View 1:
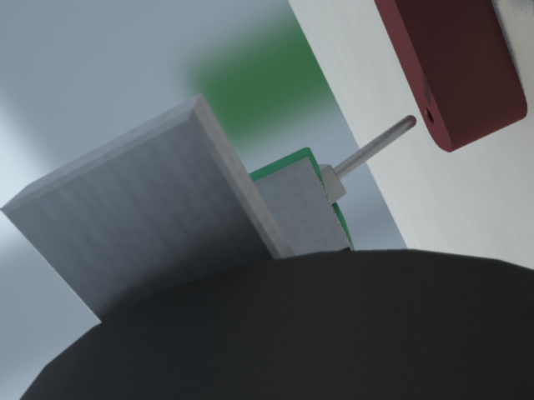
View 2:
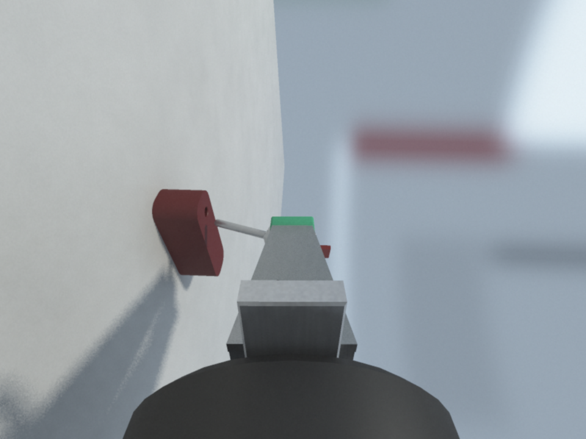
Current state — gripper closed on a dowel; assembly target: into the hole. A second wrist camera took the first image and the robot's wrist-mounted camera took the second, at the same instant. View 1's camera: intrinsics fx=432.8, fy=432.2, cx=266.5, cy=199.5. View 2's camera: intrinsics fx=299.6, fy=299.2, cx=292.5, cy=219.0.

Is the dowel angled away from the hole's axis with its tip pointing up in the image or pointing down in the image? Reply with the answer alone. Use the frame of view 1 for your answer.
Up

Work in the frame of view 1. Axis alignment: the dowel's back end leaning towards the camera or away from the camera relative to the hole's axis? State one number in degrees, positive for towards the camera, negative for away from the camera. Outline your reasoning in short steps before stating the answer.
If it were straight, the dowel would be seen about 78° from end-on
It's seen about 59° from end-on
Its back end leans 78 - 59 = 19° towards the camera, so its tip points away from the camera
=> 19

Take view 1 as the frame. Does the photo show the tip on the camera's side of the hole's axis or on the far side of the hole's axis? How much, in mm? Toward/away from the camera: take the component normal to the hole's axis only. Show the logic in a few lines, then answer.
View 1: tip at x=414, y=118, hole at x=429, y=115
View 2: tip at x=215, y=222, hole at x=206, y=212
Let g be the gap along the axis, d the offset away from view 1's camera, and s the offset downward in view 1
s ≈ -1.4 mm
In view 1 it looks 4.0 mm out along the axis: 0.97 g + 0.23 d = 4.0
In view 2 it looks 5.3 mm across the axis (down is positive): -0.83 d - 0.56 s = 5.3
Solving: g = 5.4 mm, d = -5.4 mm
=> 5.4 mm to the camera's side
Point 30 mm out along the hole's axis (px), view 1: x=342, y=157
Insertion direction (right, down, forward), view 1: [0.89, -0.43, -0.16]
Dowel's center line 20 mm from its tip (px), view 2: x=247, y=230
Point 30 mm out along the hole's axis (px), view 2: x=261, y=213
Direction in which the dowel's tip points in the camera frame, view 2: [-0.91, -0.21, 0.35]
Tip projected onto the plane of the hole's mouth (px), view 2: x=205, y=221
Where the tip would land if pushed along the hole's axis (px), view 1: x=431, y=110

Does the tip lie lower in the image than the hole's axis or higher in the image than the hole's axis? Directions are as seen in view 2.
Lower

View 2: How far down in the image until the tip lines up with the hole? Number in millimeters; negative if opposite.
-5.3
